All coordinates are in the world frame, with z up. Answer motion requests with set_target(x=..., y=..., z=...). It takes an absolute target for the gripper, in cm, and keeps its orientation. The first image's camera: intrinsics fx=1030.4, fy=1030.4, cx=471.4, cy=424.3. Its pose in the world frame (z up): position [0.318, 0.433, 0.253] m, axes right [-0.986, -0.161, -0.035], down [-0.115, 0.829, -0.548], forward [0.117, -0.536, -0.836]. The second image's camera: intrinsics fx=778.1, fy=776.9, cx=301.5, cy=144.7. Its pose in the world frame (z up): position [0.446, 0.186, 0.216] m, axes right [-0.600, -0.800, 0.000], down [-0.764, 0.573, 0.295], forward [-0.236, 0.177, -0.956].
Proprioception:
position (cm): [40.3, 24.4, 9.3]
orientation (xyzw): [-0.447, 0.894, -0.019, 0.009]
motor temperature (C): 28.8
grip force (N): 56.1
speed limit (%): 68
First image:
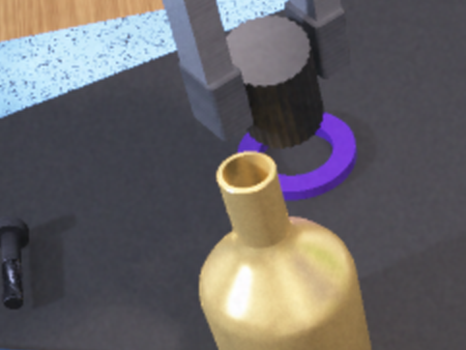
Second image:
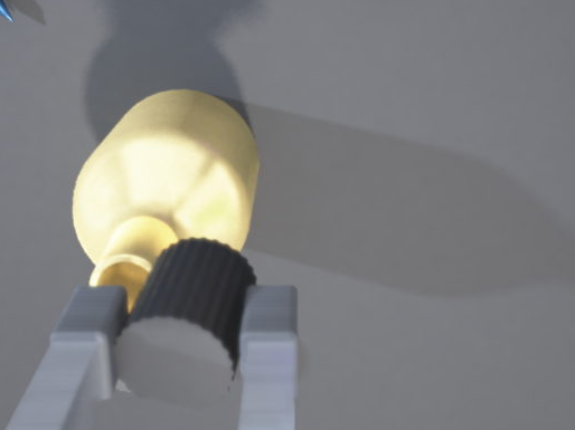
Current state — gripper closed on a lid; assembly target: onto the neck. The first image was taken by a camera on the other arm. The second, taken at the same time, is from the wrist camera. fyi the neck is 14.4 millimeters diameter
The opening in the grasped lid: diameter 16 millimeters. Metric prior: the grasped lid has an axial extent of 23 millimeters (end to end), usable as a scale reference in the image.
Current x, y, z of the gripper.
[40.3, 24.4, 9.3]
